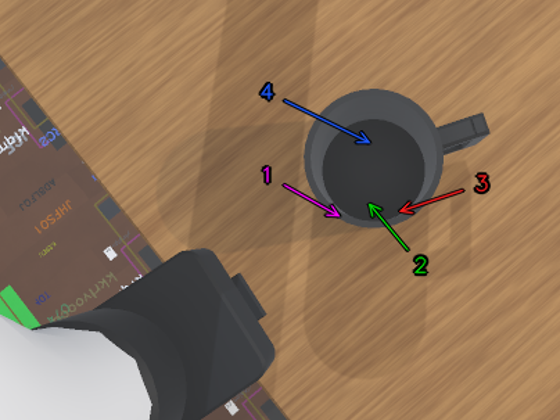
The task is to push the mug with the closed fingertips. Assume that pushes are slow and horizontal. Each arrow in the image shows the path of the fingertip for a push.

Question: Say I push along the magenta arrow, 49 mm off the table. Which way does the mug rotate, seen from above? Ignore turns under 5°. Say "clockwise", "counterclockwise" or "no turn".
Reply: counterclockwise
